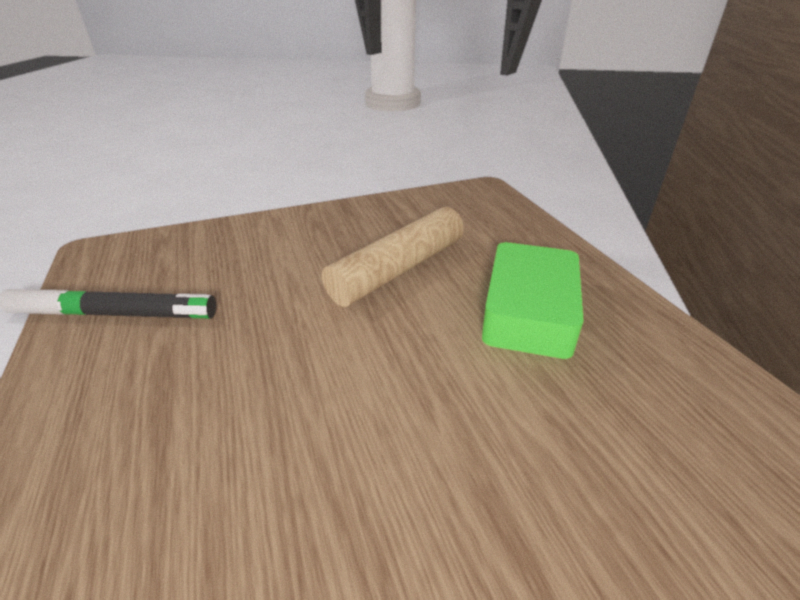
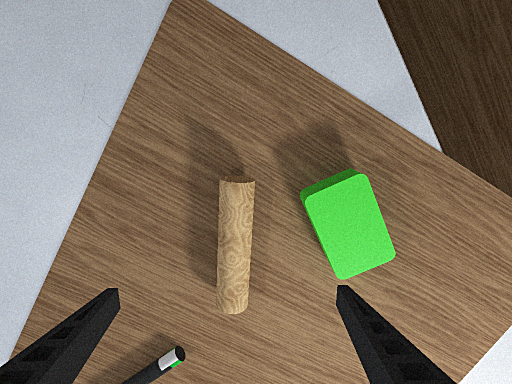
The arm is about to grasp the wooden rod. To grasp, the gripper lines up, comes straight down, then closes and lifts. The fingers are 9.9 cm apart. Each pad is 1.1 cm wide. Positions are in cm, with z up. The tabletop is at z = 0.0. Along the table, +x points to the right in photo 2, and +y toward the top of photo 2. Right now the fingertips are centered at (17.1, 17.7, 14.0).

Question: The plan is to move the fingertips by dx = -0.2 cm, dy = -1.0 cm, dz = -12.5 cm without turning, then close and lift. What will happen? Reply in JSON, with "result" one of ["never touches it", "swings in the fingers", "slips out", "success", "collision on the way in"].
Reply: {"result": "success"}

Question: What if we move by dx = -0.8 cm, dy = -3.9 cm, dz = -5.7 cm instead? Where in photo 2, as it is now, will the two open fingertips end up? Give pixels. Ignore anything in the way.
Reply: (150, 297) and (296, 295)

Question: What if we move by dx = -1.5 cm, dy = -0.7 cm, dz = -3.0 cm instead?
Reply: (117, 276) and (293, 274)
